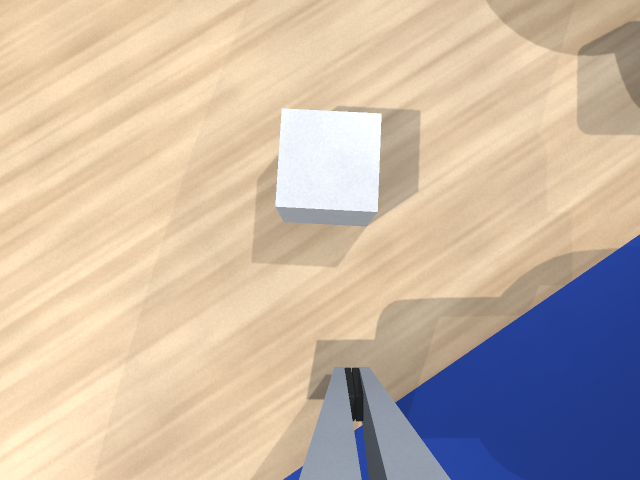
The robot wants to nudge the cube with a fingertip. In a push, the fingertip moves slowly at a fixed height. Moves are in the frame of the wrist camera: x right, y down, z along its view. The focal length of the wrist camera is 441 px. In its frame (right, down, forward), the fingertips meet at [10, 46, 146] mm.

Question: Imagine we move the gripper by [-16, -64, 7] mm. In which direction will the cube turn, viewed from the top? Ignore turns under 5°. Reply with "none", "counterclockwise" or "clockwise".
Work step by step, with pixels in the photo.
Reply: The push goes from [351, 379] to [303, 187].
In the photo, it goes mostly up.
The center of mass is at [328, 172]. Projected to the push's height, it's at [327, 180].
The push's line passes left of the center of mass.
Pushing up, left of the center of mass, turns it clockwise.
Answer: clockwise

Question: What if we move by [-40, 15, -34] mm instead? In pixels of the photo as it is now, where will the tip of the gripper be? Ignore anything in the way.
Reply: [202, 478]

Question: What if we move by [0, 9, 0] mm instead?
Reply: [351, 407]

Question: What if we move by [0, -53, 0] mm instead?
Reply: [351, 218]

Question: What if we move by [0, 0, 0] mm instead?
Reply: [350, 379]
